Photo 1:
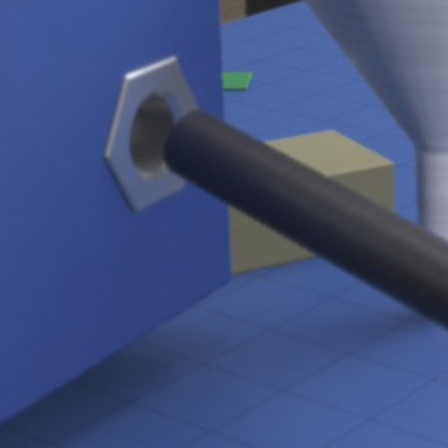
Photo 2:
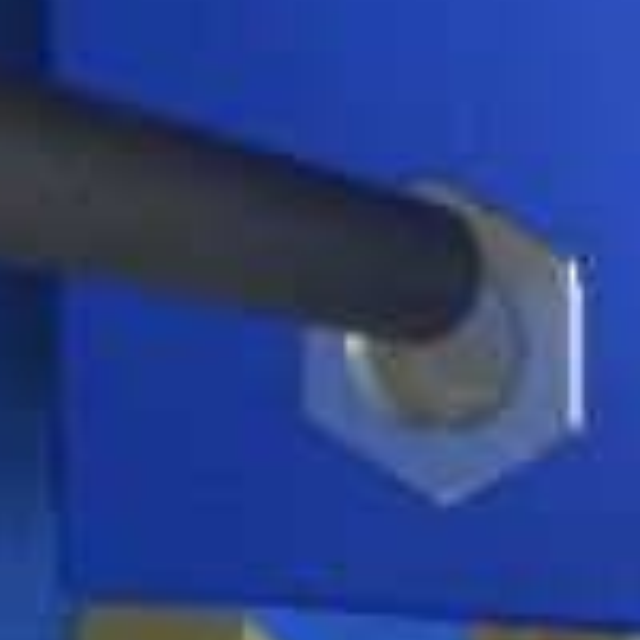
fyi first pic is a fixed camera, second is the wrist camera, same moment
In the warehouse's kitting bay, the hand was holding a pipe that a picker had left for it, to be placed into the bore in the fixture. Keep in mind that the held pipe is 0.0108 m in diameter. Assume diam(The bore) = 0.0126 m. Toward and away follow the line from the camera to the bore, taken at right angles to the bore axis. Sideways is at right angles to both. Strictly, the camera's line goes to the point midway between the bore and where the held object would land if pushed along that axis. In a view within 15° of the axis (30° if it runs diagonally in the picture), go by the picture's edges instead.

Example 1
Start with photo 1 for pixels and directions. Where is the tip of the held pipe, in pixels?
[190, 142]
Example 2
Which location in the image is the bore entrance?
[157, 134]
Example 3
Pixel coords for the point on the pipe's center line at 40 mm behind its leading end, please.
[383, 249]
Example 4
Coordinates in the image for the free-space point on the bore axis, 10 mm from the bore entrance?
[209, 143]
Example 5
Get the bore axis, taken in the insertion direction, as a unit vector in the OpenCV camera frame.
[-0.87, -0.17, 0.46]
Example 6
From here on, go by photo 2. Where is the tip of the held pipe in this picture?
[416, 272]
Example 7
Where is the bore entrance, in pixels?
[435, 341]
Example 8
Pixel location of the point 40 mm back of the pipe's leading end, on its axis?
[98, 189]
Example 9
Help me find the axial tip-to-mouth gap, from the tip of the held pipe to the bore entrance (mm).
11.0 mm
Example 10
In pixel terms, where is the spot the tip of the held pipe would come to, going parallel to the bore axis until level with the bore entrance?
[459, 257]
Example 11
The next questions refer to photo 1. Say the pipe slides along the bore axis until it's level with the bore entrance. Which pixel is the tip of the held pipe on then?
[131, 133]
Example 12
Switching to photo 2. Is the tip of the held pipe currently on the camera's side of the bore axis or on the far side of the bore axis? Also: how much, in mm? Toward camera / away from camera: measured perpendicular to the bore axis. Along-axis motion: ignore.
camera's side, 4.4 mm
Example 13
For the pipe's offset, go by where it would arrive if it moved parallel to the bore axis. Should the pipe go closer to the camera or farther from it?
Farther
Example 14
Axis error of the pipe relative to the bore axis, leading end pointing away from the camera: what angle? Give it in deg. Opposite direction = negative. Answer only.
-5.7
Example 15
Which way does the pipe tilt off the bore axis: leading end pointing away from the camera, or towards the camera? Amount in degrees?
towards, 5.7 deg
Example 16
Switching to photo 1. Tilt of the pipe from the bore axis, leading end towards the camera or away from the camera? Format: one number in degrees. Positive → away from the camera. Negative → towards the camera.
8.3
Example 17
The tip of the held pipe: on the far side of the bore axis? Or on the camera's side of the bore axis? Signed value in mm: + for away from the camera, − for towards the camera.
-6.9
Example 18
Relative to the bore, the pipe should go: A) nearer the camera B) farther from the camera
B
